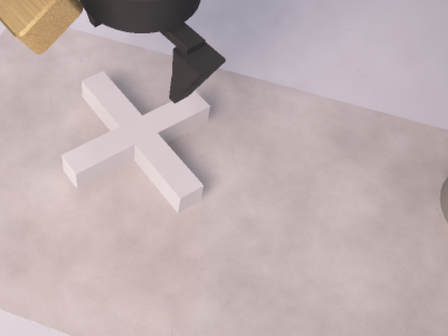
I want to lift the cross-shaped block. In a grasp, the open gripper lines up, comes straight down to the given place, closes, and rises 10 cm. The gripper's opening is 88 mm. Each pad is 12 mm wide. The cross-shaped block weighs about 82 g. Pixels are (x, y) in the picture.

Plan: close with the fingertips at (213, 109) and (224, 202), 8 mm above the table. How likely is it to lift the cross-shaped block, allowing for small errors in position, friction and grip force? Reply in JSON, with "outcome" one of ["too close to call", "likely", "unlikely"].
{"outcome": "unlikely"}
